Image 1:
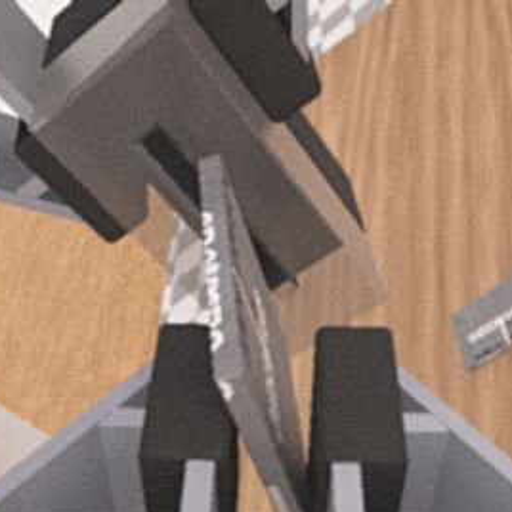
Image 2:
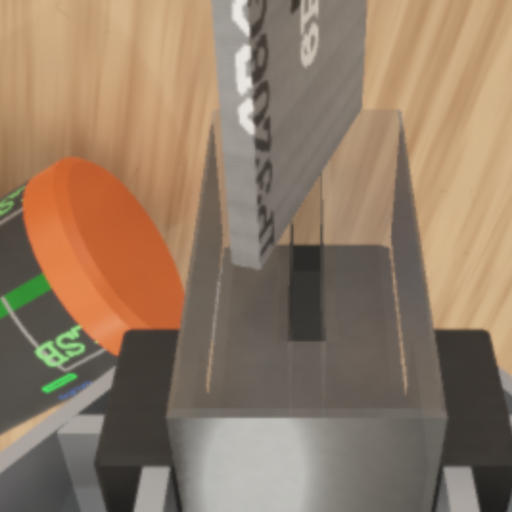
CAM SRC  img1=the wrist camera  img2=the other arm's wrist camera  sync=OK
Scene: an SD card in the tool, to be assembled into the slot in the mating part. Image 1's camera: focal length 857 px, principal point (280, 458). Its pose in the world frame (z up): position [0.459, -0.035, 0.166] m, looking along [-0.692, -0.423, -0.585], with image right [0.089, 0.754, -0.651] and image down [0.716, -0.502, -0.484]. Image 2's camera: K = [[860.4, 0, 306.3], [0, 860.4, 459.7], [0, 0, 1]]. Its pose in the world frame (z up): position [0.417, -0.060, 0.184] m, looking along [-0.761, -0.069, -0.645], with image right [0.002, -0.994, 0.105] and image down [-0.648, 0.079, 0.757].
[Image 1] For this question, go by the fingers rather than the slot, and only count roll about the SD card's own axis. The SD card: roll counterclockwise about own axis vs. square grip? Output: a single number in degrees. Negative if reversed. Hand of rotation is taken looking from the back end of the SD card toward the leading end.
+17
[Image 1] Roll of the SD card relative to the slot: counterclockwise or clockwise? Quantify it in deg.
Clockwise, 19°
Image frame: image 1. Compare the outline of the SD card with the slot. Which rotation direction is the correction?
Counterclockwise
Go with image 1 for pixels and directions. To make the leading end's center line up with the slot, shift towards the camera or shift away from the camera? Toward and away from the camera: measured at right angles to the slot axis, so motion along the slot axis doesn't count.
Towards
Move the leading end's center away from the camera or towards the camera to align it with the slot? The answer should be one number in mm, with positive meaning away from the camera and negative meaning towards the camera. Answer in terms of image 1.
-2.4
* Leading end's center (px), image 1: (246, 257)
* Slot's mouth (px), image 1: (226, 226)
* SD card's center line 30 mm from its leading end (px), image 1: (273, 464)
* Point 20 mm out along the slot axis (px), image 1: (239, 346)
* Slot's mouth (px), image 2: (306, 229)
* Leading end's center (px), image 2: (304, 179)
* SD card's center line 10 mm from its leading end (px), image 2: (303, 45)
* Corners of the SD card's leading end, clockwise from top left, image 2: (338, 106), (362, 110), (260, 272), (231, 266)
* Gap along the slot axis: 2.5 mm
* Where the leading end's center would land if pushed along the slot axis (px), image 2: (304, 208)
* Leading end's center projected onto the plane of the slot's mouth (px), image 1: (244, 244)
